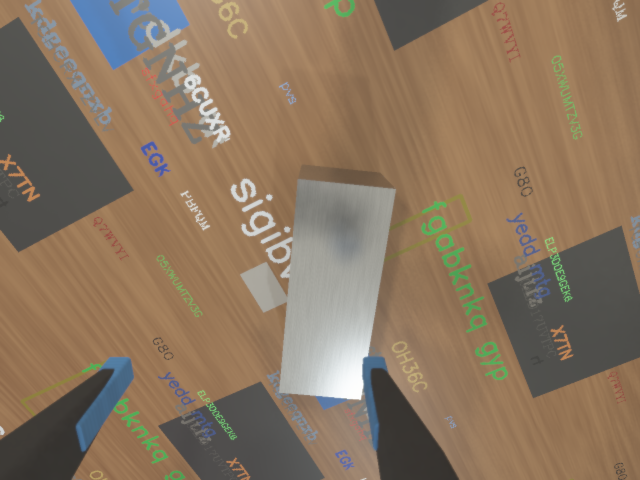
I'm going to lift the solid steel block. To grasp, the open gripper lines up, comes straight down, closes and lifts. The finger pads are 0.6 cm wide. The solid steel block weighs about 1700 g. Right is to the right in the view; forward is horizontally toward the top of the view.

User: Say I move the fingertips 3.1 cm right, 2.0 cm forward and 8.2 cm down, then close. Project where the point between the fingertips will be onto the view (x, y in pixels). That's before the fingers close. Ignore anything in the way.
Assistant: [330, 236]

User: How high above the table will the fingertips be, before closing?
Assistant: 1.9 cm

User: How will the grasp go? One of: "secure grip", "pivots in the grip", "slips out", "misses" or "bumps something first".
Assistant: pivots in the grip
